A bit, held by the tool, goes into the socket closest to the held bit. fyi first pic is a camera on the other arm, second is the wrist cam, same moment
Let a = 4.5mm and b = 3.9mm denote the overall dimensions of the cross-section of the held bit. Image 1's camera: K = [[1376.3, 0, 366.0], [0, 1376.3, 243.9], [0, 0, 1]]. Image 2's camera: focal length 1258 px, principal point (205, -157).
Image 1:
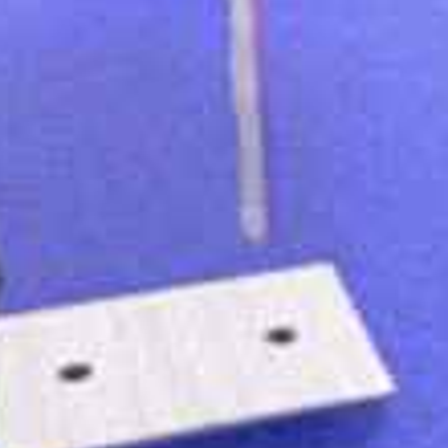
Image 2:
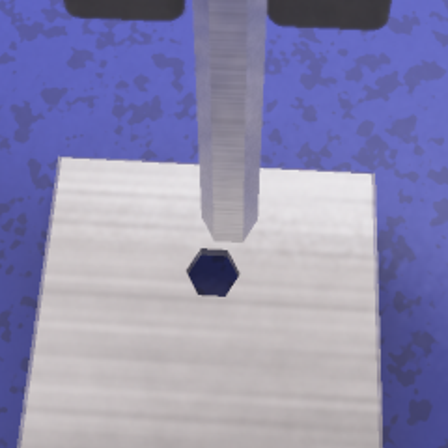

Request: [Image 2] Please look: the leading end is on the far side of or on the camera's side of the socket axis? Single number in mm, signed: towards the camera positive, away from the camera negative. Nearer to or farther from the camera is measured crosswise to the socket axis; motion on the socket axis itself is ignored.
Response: 1.9

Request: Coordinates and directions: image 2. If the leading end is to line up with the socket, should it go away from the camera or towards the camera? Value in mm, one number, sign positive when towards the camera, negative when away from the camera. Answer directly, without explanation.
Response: -1.9

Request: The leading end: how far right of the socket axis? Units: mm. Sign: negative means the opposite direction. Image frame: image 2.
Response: 1.3

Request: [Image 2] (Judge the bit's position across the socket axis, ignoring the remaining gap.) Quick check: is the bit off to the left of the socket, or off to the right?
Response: It's off to the right.

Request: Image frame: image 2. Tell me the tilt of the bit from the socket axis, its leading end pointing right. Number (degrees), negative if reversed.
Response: 1

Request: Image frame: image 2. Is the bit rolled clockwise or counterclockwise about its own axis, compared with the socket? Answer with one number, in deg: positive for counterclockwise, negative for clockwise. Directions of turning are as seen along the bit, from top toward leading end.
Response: 0
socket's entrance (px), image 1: (280, 335)
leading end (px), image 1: (261, 231)
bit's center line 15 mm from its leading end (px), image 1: (254, 118)
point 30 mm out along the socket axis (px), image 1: (267, 125)
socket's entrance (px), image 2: (213, 272)
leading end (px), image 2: (229, 219)
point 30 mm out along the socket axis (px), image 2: (213, 120)
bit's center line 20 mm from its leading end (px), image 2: (229, 98)
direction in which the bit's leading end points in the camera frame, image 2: [0.01, 0.64, 0.77]
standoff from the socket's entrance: 16.7 mm
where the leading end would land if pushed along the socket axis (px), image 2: (227, 293)
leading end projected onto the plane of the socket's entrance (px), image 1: (268, 344)

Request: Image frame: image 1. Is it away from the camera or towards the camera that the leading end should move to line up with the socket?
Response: away

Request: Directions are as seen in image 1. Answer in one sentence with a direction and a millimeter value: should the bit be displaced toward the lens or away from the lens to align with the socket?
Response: It should be displaced 1.7 mm away from the lens.
